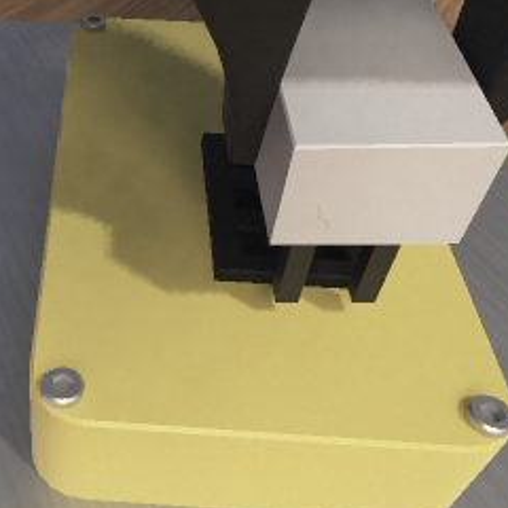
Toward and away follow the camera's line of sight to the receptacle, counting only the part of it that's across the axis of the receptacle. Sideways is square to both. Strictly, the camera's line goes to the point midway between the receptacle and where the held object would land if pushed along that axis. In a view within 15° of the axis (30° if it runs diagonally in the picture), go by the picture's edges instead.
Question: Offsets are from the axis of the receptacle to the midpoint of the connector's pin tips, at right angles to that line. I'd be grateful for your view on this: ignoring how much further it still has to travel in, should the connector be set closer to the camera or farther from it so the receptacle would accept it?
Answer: farther

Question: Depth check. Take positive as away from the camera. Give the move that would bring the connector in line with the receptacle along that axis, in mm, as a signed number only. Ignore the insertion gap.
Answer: +12

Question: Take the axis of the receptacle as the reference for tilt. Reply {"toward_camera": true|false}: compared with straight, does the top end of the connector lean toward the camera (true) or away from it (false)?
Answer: {"toward_camera": true}

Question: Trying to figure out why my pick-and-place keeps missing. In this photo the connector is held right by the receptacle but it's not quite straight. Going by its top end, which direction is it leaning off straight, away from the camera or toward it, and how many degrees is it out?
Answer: Toward the camera, 4.5°

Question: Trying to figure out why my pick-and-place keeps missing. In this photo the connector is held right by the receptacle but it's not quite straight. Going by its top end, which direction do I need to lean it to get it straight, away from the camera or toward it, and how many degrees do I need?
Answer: Away from the camera, 4.5°

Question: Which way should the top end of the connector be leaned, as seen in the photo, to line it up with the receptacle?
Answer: Right

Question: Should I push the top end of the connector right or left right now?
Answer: Right

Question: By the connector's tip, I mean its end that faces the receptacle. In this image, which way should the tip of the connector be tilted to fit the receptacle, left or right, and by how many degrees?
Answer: Left, 1.9 degrees

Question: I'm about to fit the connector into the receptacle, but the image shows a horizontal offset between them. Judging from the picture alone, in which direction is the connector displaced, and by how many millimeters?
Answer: Right, 7 mm.

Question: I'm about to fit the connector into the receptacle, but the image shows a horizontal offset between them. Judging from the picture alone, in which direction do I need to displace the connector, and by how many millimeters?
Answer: Left, 7 mm.

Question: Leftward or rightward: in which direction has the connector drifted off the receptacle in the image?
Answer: Rightward

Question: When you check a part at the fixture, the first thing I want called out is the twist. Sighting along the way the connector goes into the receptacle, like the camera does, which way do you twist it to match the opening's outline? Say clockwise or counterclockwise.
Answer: clockwise
